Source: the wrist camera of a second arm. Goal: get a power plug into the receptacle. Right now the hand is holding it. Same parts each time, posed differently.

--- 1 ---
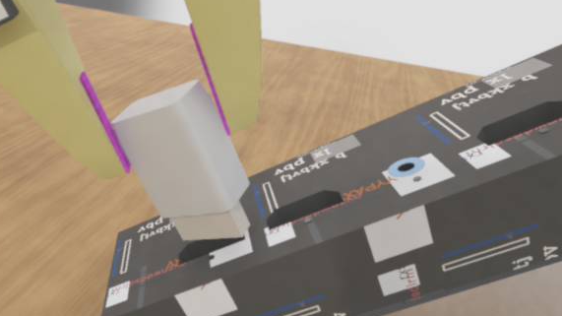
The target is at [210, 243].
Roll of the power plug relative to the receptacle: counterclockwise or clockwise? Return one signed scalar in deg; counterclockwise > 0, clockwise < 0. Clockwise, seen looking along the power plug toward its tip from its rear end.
-31.3
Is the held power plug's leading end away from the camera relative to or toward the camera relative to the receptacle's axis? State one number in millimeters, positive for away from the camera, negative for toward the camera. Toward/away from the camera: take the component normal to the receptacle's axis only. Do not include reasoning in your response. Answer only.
-3.6
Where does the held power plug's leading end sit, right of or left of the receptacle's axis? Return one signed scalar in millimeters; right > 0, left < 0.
4.3
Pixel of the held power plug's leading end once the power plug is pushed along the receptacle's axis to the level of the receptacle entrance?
[225, 242]

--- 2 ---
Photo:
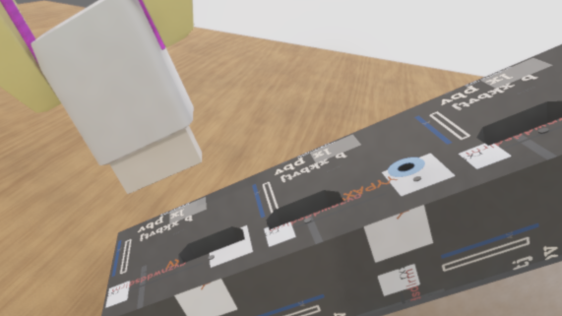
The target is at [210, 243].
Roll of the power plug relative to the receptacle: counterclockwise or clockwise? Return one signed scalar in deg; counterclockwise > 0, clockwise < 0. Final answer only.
-2.3
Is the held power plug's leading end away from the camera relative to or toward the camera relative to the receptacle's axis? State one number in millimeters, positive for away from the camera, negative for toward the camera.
-9.7
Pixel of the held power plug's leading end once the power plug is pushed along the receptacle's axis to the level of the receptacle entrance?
[213, 260]

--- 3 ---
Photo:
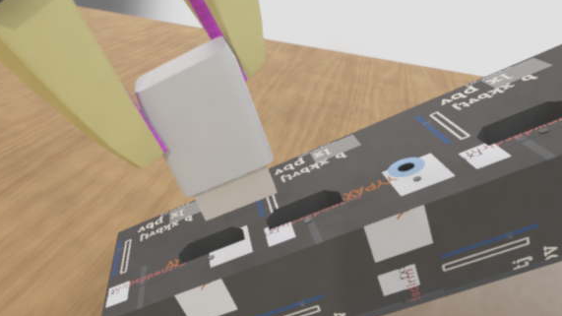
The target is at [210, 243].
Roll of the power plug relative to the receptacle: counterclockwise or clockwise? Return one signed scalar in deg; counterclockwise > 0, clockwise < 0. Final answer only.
0.2
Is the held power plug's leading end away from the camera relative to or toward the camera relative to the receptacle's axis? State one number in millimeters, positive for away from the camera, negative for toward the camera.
-2.7
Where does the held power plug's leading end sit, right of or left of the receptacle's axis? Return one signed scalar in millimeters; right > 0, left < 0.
13.9
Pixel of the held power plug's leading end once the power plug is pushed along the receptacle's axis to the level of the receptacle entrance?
[252, 228]

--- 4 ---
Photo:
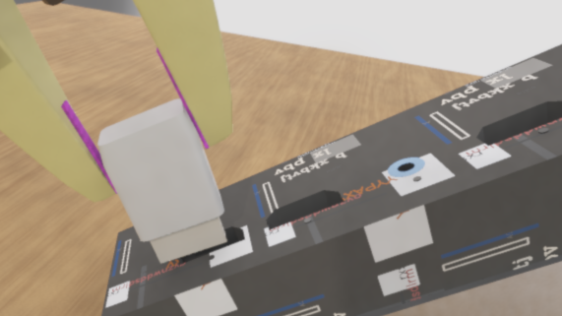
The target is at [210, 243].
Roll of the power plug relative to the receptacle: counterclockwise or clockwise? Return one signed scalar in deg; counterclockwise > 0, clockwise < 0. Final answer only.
2.6
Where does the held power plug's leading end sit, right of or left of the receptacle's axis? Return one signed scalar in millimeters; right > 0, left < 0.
-5.2
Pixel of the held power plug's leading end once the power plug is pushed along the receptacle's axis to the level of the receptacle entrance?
[195, 250]
